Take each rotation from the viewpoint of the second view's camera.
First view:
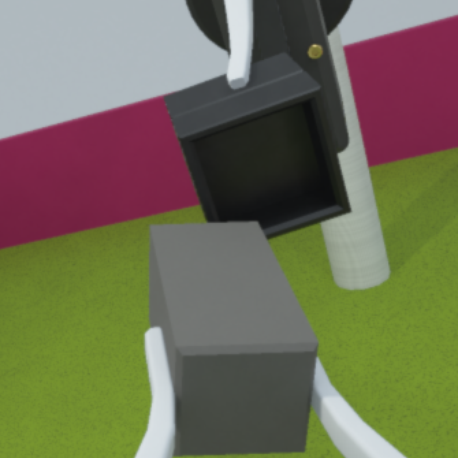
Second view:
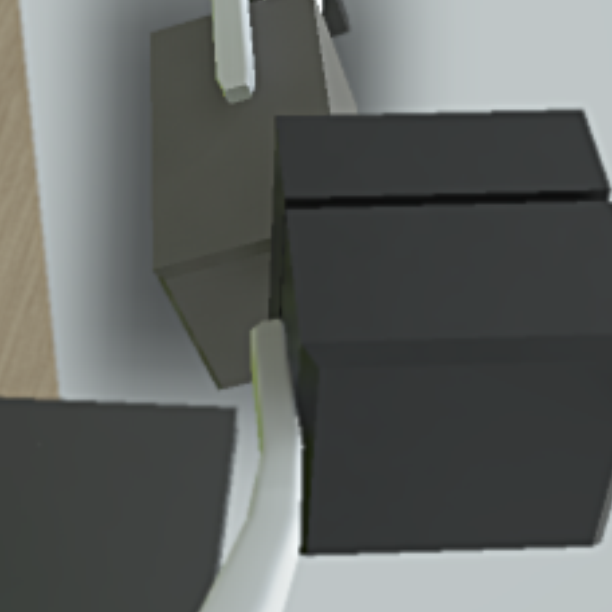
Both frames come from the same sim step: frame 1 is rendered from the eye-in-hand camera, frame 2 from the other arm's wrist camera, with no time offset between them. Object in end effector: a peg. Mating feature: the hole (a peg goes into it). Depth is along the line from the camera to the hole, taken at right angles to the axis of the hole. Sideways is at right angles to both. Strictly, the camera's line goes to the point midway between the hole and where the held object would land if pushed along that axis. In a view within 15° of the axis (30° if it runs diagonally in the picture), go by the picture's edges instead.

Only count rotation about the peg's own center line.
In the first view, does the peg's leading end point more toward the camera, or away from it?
away
